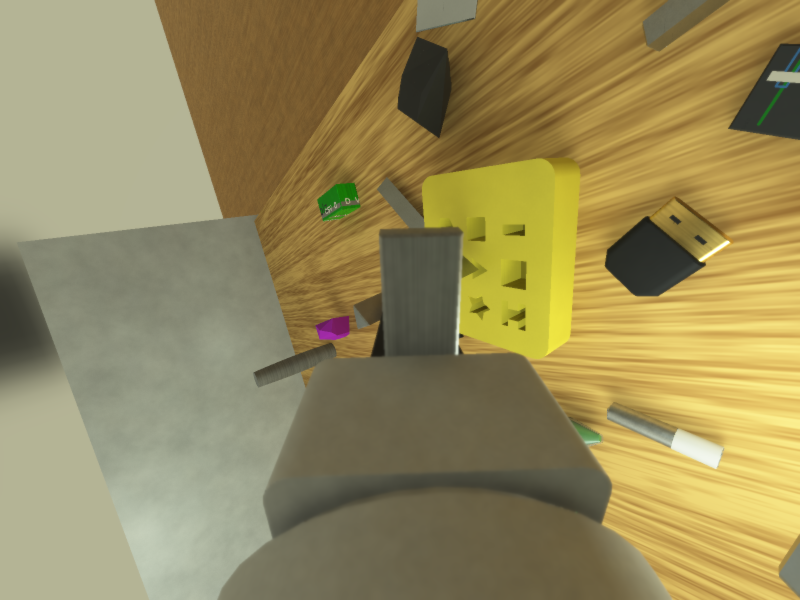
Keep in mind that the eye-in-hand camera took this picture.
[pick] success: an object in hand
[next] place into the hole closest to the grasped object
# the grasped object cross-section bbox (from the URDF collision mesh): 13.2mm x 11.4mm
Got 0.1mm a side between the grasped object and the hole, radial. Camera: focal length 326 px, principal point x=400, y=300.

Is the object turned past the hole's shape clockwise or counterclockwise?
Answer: clockwise

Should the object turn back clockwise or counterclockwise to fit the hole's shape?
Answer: counterclockwise

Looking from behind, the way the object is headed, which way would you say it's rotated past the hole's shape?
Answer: Clockwise.

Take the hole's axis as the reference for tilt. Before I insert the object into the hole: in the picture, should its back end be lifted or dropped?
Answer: Lifted

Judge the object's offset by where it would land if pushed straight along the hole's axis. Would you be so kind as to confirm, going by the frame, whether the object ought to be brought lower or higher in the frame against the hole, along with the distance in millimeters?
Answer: Lower, 3 mm

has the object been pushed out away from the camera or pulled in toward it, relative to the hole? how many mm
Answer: pulled in toward the camera, 1 mm

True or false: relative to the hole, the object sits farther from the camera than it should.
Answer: False

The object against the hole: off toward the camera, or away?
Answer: toward the camera
